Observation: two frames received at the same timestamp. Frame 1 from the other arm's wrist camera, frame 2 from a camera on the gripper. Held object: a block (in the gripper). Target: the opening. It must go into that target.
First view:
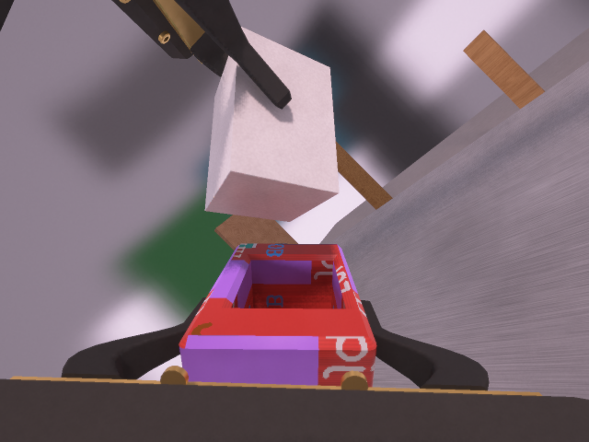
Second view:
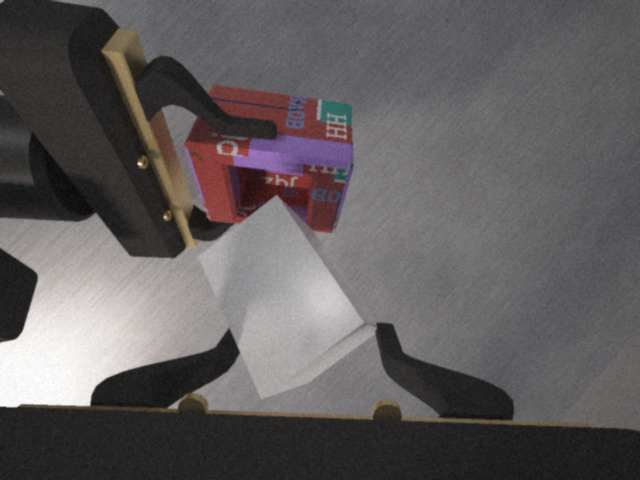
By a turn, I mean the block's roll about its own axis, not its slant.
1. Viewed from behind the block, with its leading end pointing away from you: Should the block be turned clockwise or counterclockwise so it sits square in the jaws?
Clockwise
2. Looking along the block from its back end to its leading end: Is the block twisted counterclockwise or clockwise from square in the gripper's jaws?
Counterclockwise
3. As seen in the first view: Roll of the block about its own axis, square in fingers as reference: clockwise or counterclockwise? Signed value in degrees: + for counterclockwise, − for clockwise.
-19.1
